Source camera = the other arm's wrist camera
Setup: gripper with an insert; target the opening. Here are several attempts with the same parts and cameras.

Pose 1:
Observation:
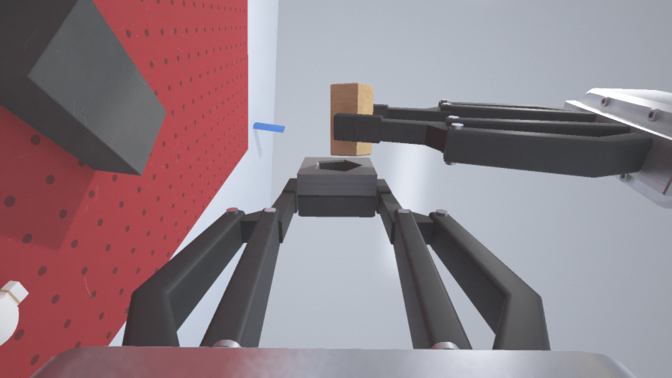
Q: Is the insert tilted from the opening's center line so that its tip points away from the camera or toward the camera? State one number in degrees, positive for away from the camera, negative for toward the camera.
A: -7.7
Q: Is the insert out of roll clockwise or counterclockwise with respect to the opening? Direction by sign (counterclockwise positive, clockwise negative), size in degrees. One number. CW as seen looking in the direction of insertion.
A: -2.2
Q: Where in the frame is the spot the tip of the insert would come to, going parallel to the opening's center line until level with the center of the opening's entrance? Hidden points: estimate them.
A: (348, 164)

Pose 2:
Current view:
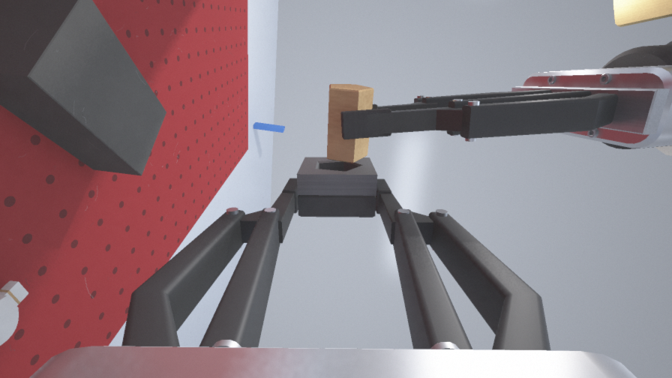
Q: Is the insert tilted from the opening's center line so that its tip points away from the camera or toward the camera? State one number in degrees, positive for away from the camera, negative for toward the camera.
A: 7.9
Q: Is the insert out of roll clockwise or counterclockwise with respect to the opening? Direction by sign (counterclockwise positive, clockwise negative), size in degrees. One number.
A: 1.5
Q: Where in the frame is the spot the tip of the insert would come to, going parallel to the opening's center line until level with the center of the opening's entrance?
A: (344, 165)

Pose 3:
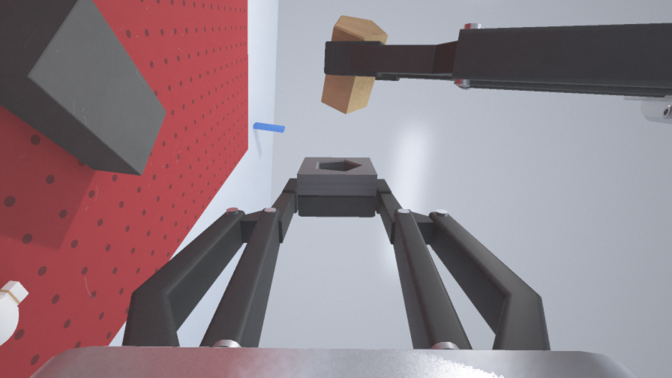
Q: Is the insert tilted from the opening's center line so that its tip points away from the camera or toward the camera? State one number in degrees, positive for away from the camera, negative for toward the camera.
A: 29.2
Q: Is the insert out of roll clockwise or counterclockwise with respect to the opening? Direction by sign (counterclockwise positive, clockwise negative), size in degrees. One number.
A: -9.4
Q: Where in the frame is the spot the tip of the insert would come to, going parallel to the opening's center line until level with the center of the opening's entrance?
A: (342, 166)

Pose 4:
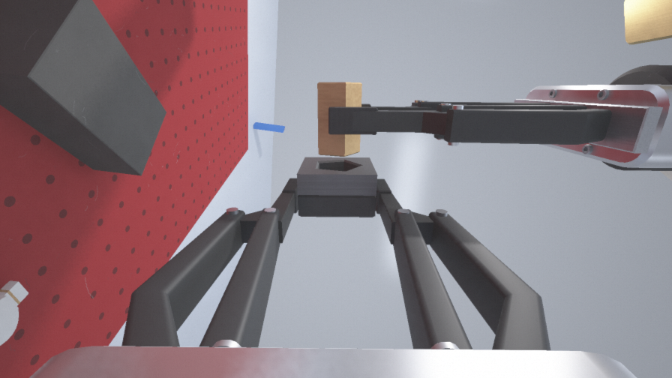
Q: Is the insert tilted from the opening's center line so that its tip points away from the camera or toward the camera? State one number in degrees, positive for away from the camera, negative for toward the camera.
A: 0.0
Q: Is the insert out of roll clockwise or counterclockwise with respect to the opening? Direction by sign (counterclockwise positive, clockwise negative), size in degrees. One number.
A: 0.0
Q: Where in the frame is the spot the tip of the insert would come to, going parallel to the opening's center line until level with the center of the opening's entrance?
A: (337, 164)

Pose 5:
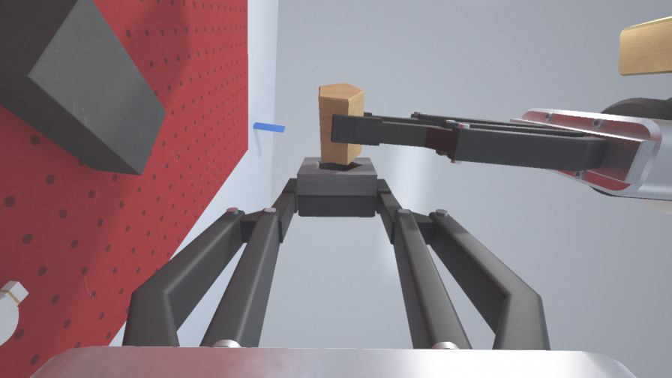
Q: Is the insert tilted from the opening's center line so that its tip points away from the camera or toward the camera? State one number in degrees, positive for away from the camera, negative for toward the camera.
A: 20.1
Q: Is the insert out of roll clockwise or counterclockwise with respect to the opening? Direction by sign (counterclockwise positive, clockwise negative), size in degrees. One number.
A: 1.8
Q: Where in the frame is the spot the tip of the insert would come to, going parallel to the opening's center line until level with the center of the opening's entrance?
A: (339, 163)

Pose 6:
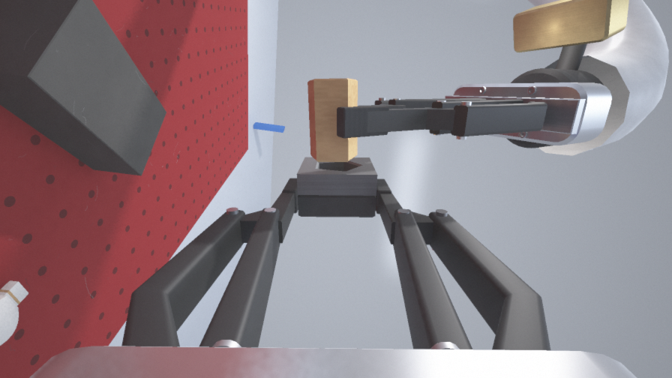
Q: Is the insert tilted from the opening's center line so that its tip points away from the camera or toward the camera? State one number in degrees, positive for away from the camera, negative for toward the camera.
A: -1.4
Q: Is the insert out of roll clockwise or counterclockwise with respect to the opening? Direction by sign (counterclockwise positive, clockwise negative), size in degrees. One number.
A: 15.9
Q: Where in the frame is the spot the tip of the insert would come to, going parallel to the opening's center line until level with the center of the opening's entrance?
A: (333, 173)

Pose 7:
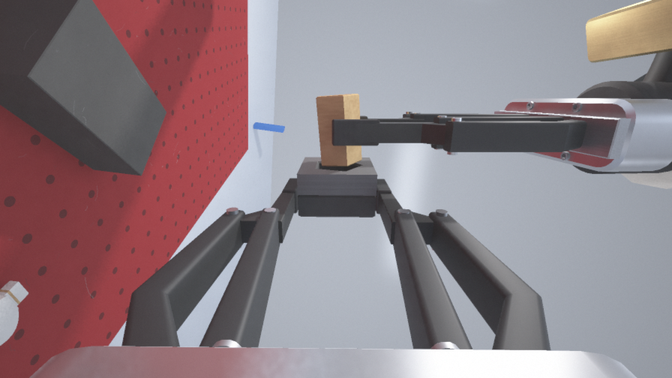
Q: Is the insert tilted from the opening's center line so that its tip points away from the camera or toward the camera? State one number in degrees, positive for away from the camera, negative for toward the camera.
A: -0.1
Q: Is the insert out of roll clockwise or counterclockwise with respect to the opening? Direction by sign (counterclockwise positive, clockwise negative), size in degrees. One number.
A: 0.2
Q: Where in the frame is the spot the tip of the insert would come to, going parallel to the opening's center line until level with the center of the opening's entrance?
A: (340, 163)

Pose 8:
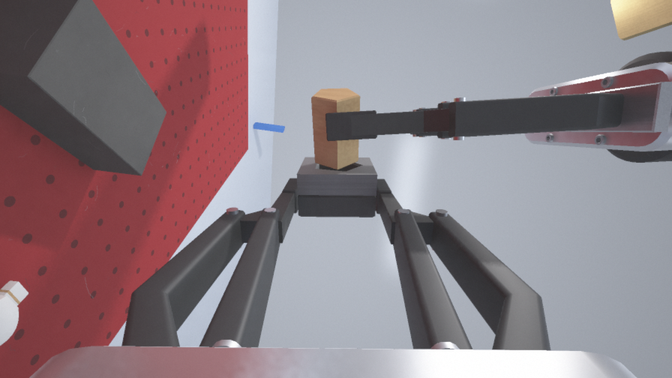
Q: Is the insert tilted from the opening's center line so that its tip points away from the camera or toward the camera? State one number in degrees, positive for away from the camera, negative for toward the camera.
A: 14.3
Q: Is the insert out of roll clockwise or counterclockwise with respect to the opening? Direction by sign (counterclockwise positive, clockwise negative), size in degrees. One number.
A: -14.4
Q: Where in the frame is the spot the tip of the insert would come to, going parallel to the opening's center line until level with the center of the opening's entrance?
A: (336, 164)
